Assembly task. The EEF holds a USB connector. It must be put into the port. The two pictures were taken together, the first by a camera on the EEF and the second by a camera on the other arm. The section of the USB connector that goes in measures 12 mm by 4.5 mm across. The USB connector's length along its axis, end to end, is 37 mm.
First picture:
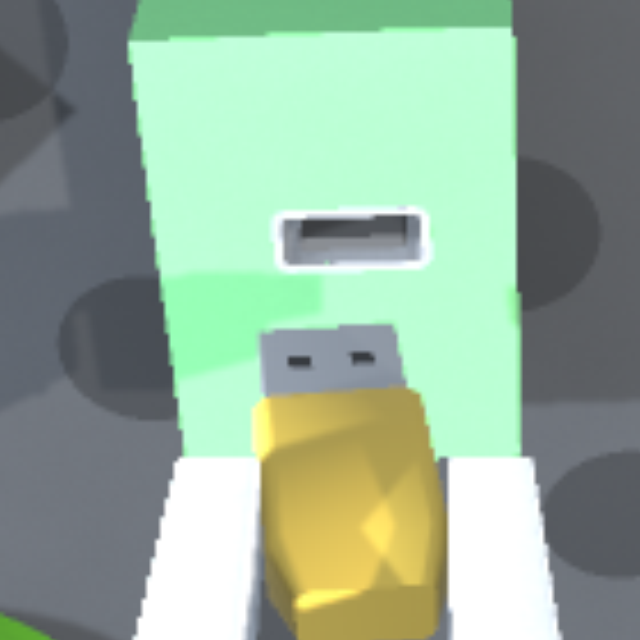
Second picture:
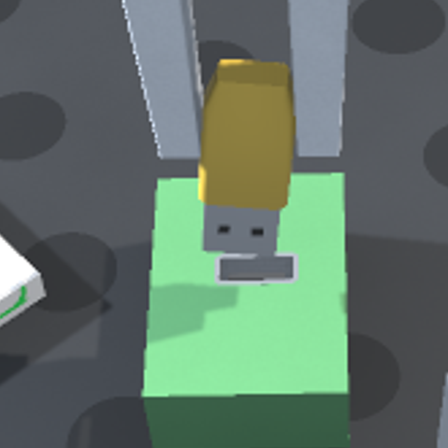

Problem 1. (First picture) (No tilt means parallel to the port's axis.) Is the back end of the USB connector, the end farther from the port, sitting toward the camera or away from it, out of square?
Toward the camera
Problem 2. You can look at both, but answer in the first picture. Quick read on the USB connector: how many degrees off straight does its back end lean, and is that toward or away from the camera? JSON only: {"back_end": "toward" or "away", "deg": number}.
{"back_end": "toward", "deg": 4.7}
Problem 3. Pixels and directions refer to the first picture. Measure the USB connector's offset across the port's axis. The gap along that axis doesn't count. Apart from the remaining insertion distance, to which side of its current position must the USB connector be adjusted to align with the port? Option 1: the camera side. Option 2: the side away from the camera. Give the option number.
1
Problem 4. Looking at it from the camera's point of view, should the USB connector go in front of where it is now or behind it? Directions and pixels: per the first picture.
front
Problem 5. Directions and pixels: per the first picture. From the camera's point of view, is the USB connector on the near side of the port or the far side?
The far side.
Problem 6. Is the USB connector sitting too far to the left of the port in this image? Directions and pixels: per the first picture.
Yes
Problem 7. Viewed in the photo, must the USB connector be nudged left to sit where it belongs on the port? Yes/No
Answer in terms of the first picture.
No
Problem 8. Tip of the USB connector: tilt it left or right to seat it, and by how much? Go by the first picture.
Right by 6.5°
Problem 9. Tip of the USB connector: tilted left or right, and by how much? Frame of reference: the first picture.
Left by 6.5°
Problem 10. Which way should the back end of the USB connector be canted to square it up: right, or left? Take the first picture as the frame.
It should be canted left.
